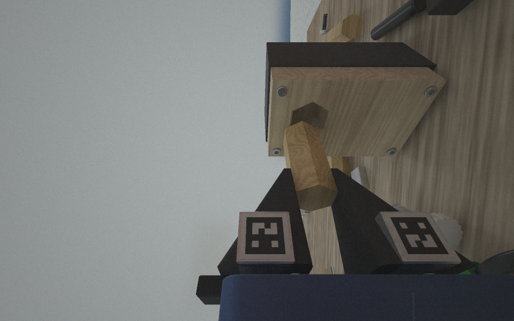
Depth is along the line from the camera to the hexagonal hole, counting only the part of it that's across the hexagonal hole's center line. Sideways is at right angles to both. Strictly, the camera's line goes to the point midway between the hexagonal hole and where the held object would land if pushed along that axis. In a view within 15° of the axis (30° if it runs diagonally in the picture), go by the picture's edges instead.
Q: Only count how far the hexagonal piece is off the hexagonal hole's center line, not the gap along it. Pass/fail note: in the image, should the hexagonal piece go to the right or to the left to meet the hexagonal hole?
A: To the right

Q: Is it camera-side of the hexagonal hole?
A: No.

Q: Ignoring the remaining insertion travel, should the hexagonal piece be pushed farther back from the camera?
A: No.
